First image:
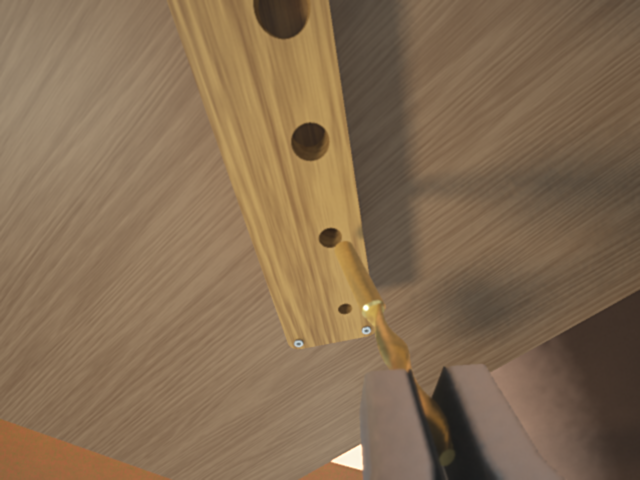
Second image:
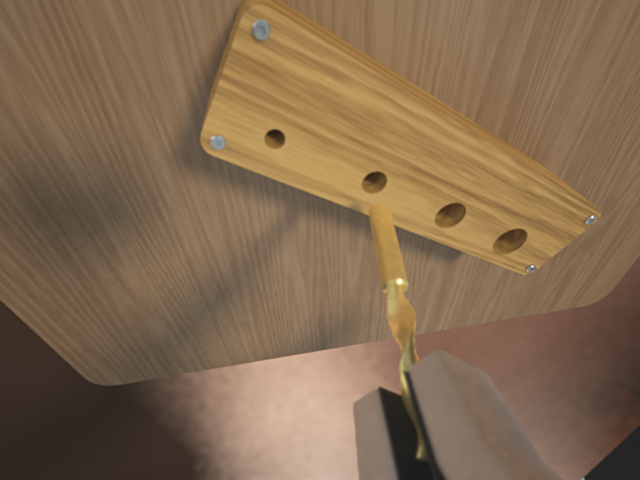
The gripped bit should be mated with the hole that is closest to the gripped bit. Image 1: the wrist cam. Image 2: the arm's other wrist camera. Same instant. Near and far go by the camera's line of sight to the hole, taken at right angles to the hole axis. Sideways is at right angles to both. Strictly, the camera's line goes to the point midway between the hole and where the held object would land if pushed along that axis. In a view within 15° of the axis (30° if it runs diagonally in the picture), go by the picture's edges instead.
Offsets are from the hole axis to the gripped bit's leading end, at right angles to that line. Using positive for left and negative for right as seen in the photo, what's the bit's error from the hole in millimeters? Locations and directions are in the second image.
+2.9 mm
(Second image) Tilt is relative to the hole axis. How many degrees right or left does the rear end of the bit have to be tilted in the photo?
9° right.
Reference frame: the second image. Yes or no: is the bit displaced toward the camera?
No
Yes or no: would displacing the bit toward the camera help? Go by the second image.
Yes
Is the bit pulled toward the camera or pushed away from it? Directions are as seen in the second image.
pushed
